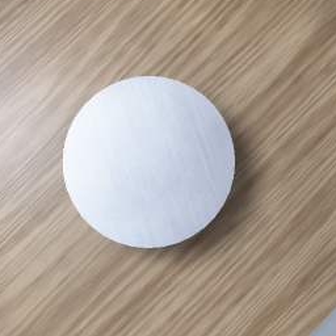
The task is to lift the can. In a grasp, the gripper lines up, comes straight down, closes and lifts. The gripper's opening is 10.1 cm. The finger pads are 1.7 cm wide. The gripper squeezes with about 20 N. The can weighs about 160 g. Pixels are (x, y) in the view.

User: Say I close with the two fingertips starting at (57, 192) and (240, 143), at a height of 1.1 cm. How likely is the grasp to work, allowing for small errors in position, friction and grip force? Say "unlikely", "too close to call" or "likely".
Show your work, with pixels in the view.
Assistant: Way in: clear.
The fingers overlap it by 2.4 cm from their tips.
Width at the pads: 8.4 cm
Once gripped, the pads press on it head-on.
Weight: about 160 g
Center of mass: (149, 163), 0.2 cm horizontally from the middle of where it's gripped
The pads can hold that.
Answer: likely
